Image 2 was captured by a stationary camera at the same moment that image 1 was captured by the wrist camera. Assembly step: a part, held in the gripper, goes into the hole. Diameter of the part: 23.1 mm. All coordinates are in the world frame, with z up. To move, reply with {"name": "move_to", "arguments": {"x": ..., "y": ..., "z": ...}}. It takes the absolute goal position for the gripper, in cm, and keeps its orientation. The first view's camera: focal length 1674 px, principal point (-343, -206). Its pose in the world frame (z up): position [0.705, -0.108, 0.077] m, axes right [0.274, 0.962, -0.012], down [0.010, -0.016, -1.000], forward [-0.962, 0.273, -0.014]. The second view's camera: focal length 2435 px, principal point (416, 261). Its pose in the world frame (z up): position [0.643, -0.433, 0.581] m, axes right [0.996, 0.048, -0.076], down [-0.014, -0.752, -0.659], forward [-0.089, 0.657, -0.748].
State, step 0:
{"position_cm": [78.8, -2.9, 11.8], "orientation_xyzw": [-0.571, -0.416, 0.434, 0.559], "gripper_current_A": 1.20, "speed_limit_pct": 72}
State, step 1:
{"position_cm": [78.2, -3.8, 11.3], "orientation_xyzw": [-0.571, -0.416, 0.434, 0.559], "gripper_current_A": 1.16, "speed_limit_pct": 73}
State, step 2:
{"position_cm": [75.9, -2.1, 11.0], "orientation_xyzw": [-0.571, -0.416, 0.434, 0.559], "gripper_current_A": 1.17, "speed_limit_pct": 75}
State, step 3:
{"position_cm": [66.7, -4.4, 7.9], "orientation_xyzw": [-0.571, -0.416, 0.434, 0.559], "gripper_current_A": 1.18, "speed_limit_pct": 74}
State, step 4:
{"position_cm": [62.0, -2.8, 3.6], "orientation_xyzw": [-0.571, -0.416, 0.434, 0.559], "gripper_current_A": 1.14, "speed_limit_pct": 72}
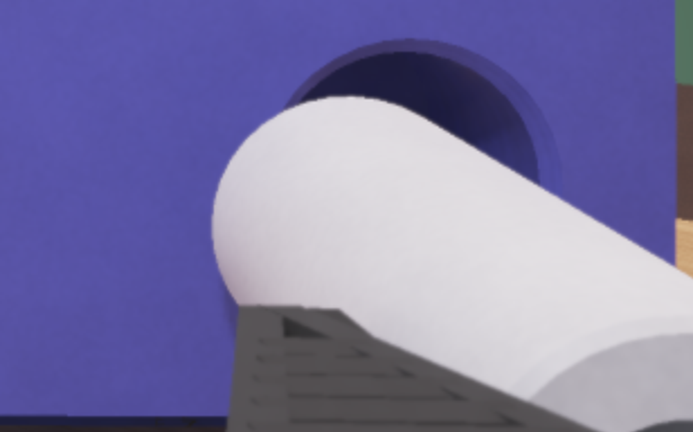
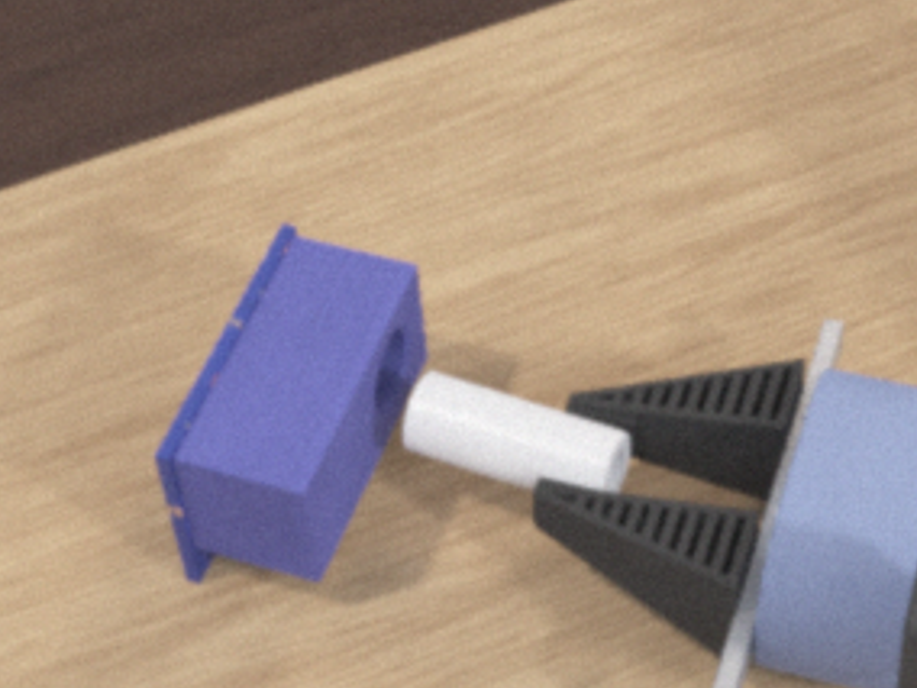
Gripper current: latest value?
1.14 A

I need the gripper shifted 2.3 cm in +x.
{"name": "move_to", "arguments": {"x": 64.3, "y": -2.8, "z": 3.6}}

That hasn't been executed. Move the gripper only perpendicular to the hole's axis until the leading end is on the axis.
{"name": "move_to", "arguments": {"x": 62.3, "y": -1.8, "z": 3.7}}
